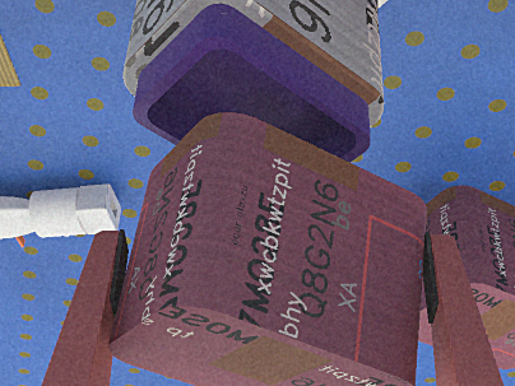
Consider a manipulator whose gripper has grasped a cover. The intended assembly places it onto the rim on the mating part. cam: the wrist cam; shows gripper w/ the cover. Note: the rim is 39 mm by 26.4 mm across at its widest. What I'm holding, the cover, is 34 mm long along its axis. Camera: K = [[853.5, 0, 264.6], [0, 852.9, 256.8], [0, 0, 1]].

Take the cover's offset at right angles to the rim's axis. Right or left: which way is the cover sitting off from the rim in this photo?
right
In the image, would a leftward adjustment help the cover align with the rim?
Yes
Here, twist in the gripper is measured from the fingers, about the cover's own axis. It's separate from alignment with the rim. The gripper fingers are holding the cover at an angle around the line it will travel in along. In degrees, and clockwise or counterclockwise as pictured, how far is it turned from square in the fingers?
31.0 degrees, clockwise
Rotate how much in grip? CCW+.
+31.0°
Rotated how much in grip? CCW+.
-31.0°
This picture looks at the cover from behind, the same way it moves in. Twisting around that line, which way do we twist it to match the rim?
Clockwise.
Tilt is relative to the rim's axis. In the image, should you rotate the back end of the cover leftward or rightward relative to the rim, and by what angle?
Rightward, 6.2°
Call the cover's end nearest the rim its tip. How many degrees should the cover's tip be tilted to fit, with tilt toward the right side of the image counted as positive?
-6.2°
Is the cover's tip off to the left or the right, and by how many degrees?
The right, 6.2°
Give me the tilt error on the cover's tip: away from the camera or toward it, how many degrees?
Toward the camera, 8.9°
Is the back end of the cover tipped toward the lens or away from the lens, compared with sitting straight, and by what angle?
Away from the lens, 8.9°
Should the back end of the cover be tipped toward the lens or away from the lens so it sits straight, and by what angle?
Toward the lens, 8.9°
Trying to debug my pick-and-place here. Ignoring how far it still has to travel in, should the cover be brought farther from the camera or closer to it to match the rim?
Closer
